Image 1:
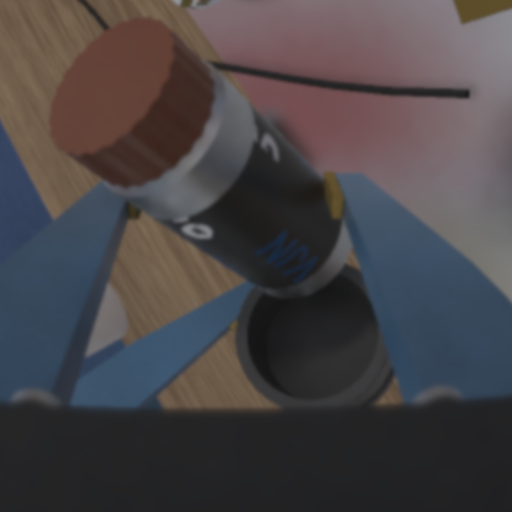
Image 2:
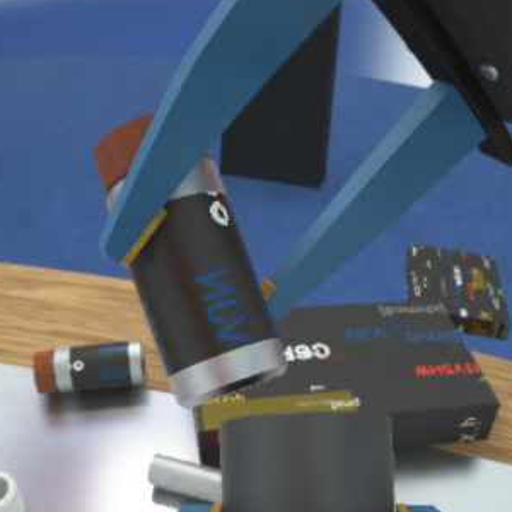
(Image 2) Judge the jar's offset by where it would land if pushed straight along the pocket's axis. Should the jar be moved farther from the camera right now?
No
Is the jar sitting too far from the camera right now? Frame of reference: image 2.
Yes
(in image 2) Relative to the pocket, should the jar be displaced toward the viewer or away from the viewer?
Toward the viewer
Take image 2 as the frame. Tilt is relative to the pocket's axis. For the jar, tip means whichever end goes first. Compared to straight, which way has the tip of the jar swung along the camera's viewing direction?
Away from the camera
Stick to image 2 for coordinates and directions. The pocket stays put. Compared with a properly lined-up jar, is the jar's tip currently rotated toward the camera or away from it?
The tip is rotated 8° away from the camera.
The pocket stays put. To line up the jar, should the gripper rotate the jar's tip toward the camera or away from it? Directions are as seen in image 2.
Rotate the tip 8° toward the camera.
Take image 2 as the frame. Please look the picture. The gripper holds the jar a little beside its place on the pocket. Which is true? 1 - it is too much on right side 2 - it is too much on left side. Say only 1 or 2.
2
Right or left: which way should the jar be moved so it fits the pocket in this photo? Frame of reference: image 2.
right
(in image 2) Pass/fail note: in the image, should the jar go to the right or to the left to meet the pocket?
To the right
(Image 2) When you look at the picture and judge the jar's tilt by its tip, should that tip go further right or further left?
The tip should go further left.
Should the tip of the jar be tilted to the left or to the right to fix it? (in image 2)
The tip should be tilted to the left.
